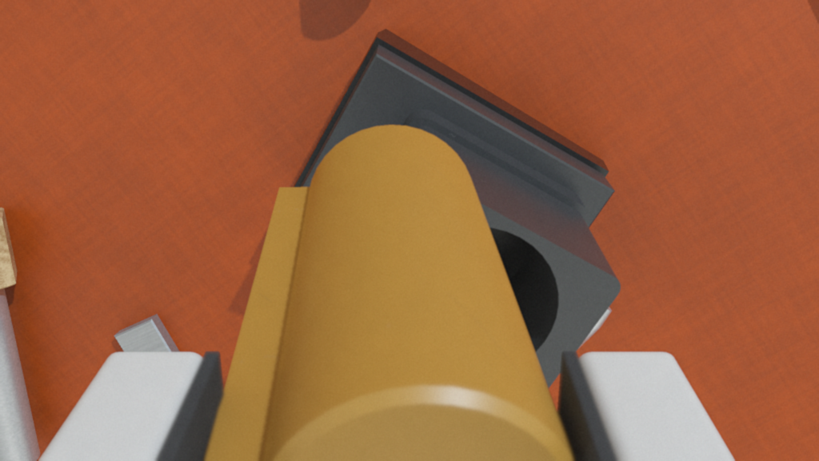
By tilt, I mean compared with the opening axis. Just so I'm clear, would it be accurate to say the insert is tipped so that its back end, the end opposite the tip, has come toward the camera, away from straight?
No
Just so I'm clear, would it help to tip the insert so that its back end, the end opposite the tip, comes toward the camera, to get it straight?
Yes
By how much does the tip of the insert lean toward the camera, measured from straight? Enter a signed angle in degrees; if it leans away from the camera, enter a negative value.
1.9°
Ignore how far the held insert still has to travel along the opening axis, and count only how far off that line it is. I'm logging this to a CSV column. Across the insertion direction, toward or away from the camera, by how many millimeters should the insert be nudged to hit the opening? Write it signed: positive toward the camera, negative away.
-31.0
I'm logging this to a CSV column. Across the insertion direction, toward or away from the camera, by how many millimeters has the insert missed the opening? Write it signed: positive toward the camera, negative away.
31.0
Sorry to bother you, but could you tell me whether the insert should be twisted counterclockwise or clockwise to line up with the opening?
Clockwise
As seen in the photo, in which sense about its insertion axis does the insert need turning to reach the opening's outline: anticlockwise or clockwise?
clockwise
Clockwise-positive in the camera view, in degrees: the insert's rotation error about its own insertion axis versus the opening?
-29.9°
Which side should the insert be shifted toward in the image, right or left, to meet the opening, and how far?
Right, 16.7 mm
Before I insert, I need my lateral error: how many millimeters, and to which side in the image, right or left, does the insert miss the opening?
16.7 mm, left
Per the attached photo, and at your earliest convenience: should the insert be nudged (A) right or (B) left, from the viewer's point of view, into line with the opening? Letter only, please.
A
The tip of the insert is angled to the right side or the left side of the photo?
It is angled to the left side.
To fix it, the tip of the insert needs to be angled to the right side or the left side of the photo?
It needs to be angled to the right side.
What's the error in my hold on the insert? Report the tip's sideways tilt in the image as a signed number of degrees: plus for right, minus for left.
-2.9°
